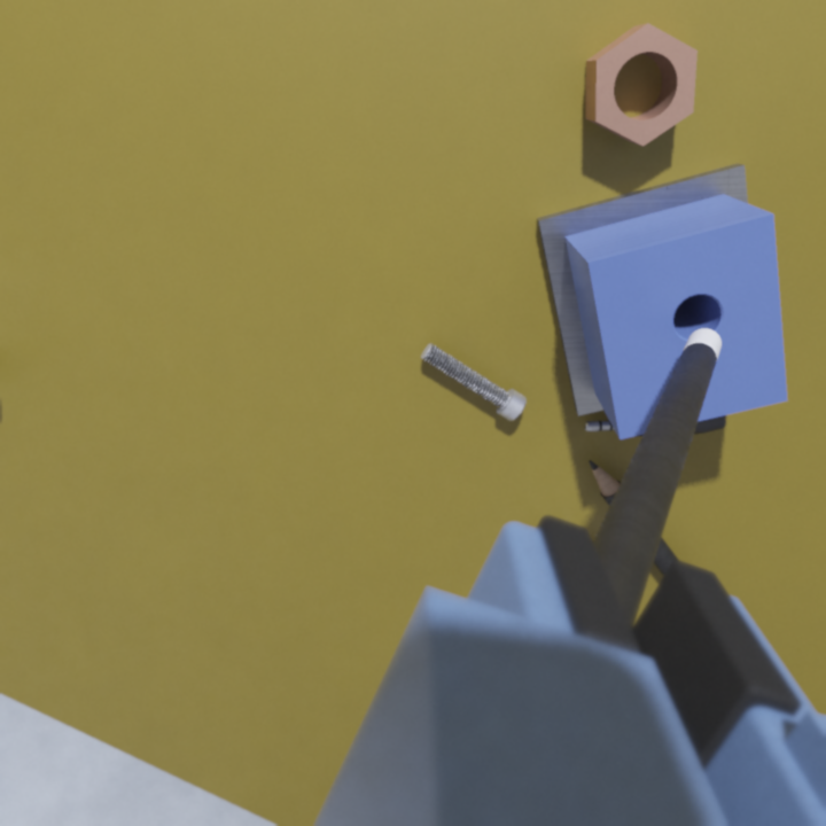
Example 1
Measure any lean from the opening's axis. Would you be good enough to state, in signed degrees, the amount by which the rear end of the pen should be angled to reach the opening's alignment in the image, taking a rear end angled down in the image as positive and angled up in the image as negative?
+2°
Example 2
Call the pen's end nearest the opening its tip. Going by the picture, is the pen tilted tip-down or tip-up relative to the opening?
tip-down
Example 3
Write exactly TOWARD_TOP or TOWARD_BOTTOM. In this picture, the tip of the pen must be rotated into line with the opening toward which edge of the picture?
TOWARD_TOP
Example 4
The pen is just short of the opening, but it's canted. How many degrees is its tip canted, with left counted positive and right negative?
-25°
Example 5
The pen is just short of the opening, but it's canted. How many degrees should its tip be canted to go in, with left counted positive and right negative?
+25°
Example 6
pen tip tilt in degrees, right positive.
25
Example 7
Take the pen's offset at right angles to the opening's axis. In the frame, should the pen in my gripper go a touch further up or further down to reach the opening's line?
up
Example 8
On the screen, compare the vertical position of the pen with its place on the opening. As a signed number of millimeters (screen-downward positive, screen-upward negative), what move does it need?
-4.0 mm
